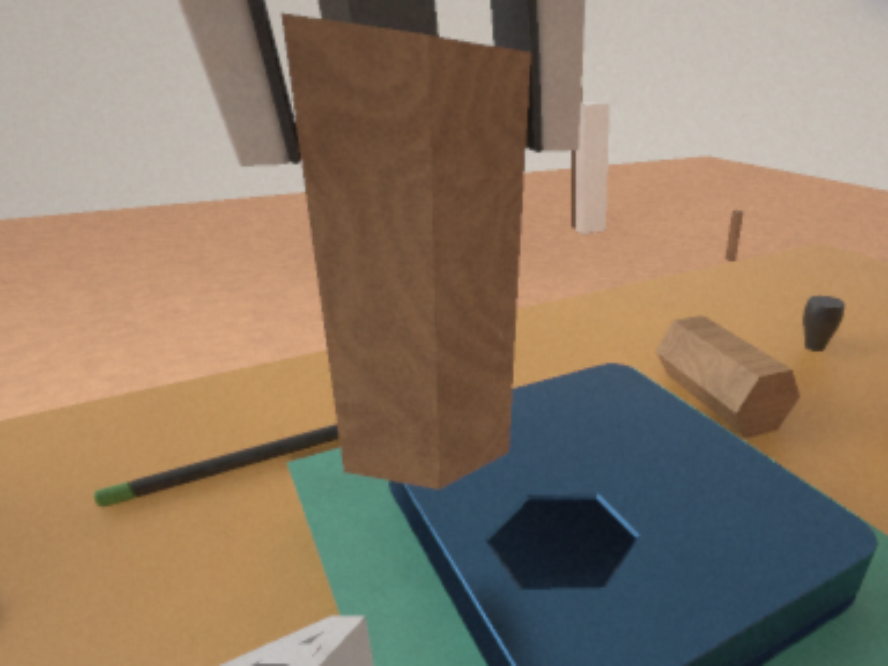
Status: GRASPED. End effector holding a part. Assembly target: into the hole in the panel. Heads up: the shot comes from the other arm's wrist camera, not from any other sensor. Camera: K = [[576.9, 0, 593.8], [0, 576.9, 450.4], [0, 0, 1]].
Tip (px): (423, 437)
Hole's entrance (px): (562, 537)
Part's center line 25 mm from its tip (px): (418, 334)
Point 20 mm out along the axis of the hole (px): (561, 479)
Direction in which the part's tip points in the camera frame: [-0.13, 0.83, 0.54]
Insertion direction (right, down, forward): [-0.02, 0.82, 0.57]
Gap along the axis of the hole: 36 mm
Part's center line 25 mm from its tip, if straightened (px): (405, 334)
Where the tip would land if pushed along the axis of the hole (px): (443, 551)
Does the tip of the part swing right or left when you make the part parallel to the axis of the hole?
Right
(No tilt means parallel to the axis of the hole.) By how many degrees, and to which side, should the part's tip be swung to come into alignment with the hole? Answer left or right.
6 degrees, right
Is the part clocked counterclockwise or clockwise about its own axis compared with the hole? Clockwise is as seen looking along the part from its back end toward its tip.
Clockwise
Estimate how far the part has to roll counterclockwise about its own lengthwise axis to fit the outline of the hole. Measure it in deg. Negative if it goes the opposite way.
+10
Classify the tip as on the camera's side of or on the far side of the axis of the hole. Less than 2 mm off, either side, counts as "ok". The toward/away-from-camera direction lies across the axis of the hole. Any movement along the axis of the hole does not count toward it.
ok
